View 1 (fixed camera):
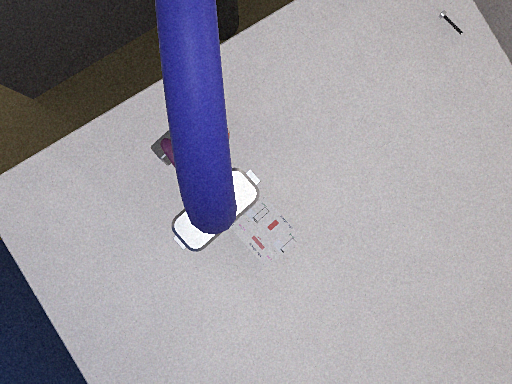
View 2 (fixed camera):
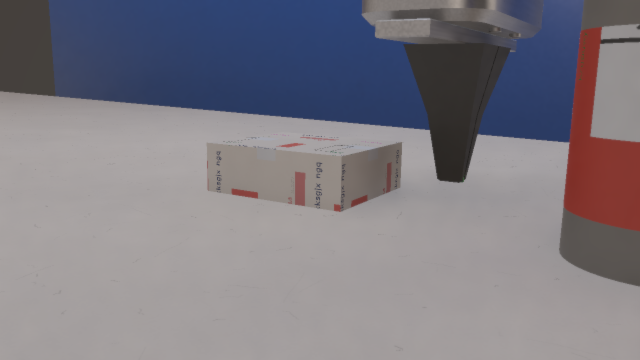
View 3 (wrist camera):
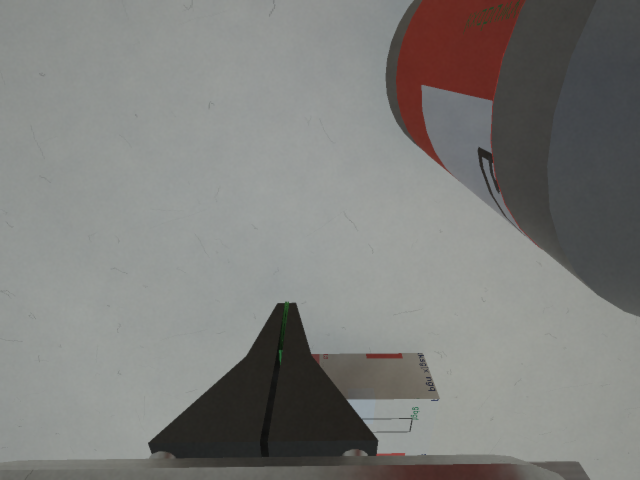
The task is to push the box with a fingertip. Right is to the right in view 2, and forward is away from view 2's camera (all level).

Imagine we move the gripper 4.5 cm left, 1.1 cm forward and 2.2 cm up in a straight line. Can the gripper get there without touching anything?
No.
